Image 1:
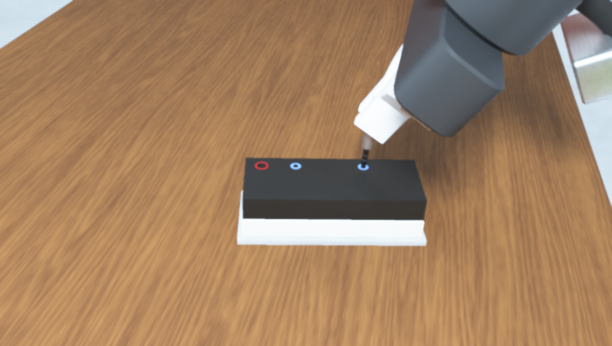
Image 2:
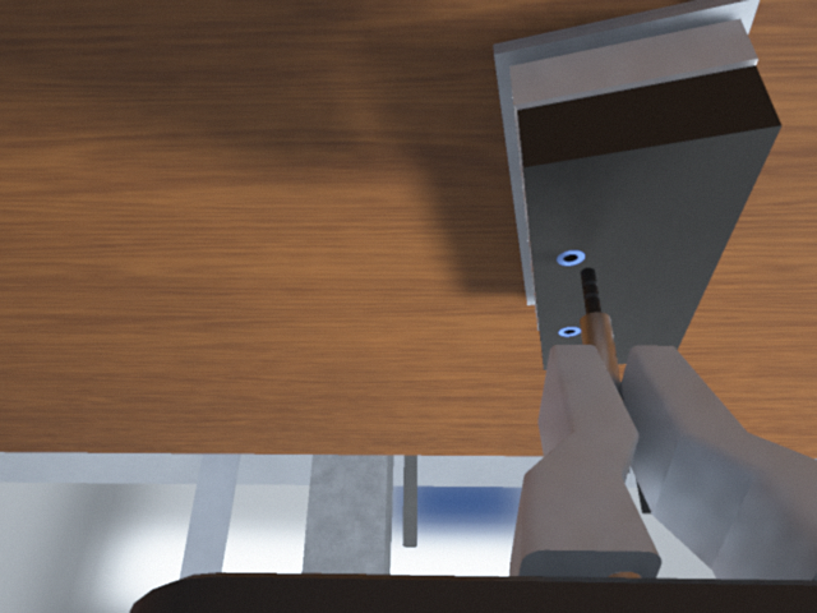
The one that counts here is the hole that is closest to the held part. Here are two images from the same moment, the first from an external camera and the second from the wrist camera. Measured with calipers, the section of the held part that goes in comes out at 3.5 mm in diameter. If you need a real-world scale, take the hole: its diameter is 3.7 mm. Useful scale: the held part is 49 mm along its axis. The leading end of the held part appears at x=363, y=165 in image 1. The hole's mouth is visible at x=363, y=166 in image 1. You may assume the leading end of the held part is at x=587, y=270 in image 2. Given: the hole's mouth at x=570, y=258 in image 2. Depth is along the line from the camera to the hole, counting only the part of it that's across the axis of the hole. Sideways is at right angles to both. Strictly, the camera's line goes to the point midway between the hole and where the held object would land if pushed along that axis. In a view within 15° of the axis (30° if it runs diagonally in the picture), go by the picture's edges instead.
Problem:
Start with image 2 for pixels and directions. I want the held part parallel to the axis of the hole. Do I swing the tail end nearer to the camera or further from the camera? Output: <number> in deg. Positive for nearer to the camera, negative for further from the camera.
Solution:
-4
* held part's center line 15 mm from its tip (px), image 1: x=367, y=145
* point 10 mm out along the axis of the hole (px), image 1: x=364, y=154
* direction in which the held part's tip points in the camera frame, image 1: [-0.11, 0.83, 0.55]
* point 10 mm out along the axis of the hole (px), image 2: x=576, y=293
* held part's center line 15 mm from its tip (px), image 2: x=595, y=323
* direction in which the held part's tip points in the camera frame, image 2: [0.05, -0.85, 0.52]
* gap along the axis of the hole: 3.7 mm
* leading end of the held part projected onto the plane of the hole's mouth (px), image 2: x=585, y=257
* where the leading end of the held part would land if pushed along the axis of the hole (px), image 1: x=362, y=169

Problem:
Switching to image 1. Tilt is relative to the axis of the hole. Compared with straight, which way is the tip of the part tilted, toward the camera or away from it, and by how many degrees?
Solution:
Toward the camera, 2°

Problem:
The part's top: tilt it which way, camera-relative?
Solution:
Toward the camera.
